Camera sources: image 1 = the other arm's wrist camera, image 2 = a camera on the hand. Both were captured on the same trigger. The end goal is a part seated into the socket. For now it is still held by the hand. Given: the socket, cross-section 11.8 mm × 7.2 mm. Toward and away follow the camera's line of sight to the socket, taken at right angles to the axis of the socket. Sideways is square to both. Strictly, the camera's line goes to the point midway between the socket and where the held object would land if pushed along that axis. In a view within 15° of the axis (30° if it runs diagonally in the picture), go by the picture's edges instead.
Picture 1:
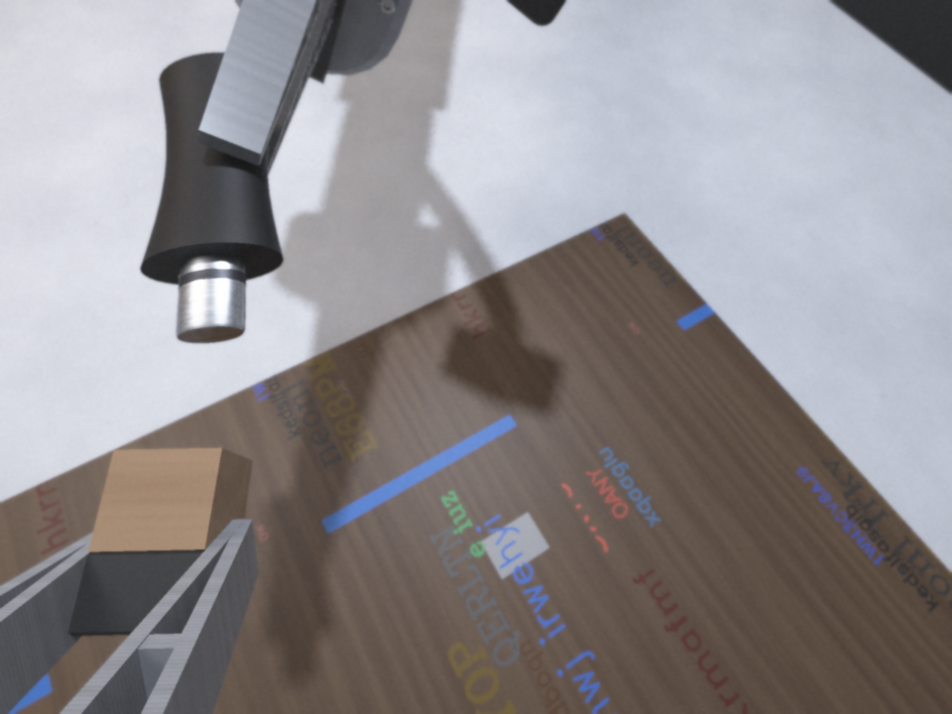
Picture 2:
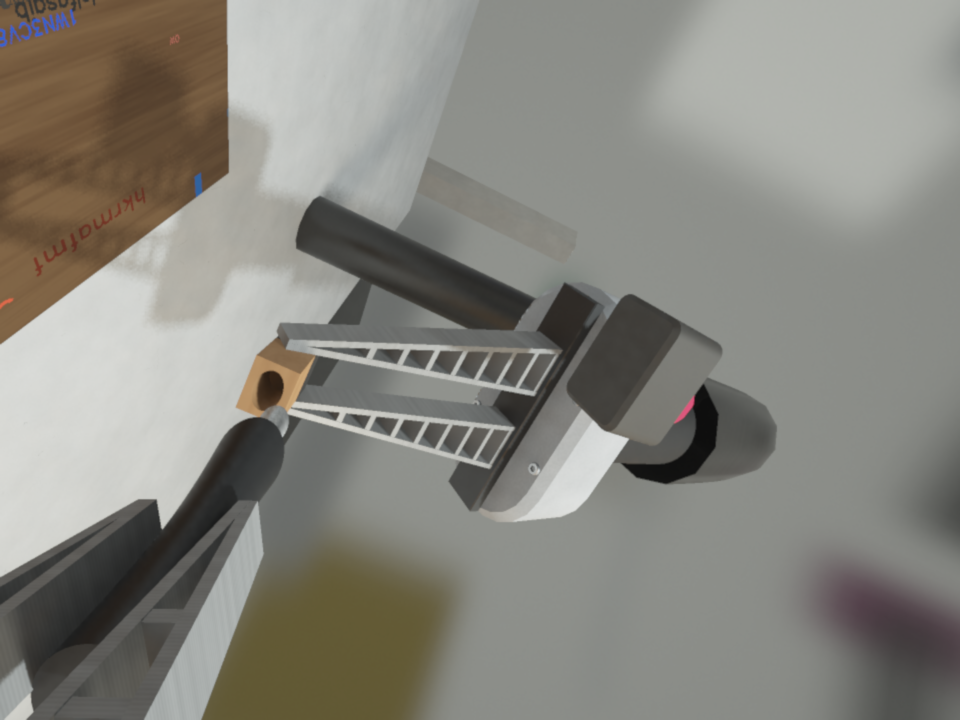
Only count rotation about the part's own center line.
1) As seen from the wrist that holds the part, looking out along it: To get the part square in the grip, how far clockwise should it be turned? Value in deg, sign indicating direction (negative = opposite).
-29

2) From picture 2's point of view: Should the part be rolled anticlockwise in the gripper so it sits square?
yes

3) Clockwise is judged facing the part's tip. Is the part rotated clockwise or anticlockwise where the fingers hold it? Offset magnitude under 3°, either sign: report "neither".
anticlockwise

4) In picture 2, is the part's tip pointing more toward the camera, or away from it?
away

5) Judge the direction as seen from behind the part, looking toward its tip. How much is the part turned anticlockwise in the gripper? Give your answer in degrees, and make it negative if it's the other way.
-29
